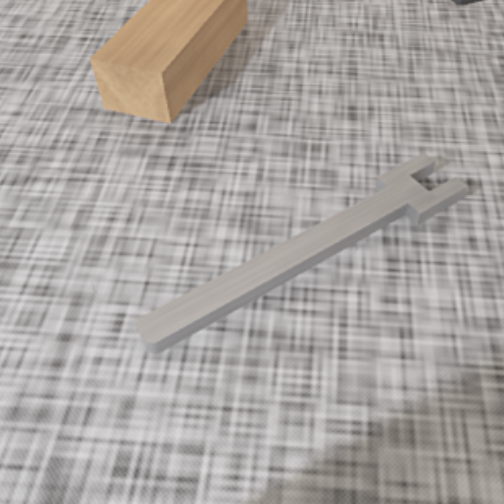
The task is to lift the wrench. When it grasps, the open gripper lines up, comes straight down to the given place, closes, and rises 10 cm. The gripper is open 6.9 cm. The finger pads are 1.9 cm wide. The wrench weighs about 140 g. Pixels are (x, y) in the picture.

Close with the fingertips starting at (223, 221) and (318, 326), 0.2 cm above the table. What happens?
It's held firmly, and lifts cleanly.
